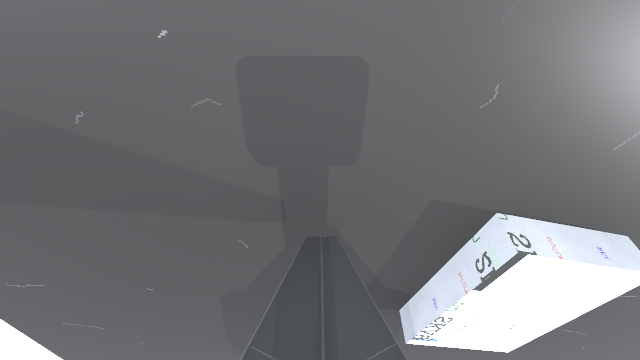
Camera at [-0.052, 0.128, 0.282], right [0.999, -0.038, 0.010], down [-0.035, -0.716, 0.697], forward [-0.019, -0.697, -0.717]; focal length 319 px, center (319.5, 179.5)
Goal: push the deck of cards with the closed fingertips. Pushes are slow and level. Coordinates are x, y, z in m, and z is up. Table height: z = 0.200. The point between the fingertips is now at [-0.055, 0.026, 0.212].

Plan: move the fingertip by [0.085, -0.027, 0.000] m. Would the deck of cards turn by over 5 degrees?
Yes

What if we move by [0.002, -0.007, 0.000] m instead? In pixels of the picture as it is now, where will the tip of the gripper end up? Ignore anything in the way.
[327, 254]
